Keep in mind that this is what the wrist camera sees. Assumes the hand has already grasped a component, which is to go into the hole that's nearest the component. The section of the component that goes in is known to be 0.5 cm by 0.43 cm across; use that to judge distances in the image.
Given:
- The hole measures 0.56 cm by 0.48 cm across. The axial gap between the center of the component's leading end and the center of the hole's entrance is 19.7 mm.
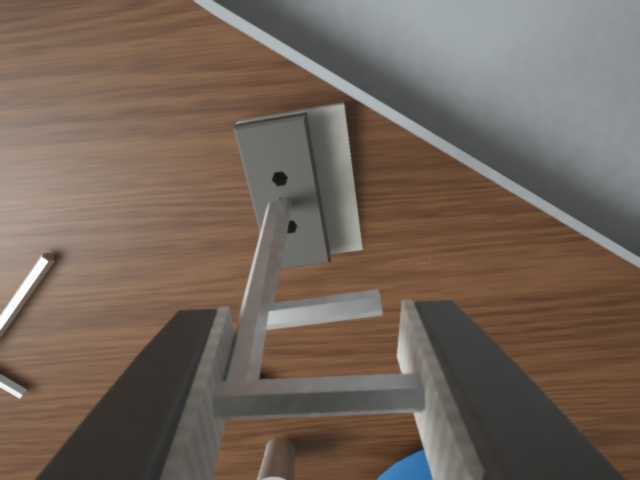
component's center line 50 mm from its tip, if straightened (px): (244, 315)
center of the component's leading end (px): (275, 207)
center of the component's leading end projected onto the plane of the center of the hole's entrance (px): (281, 185)
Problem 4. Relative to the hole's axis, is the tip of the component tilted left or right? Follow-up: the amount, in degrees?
left, 2°
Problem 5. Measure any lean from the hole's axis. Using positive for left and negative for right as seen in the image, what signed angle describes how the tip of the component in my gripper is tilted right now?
2°
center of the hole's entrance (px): (279, 178)
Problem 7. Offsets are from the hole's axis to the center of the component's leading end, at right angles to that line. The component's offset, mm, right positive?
1.2 mm
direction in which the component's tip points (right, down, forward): [-0.03, -0.44, 0.90]
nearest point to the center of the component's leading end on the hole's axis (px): (273, 199)
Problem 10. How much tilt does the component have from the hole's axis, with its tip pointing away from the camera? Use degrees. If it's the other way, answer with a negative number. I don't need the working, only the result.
1
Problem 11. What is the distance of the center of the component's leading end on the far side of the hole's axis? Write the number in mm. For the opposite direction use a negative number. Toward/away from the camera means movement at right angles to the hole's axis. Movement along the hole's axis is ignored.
2.0
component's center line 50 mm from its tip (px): (253, 314)
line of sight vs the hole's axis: 18°
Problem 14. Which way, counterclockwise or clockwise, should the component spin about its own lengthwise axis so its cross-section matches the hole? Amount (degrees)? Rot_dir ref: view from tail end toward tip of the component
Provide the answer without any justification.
counterclockwise, 8°
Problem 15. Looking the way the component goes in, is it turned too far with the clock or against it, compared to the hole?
With it
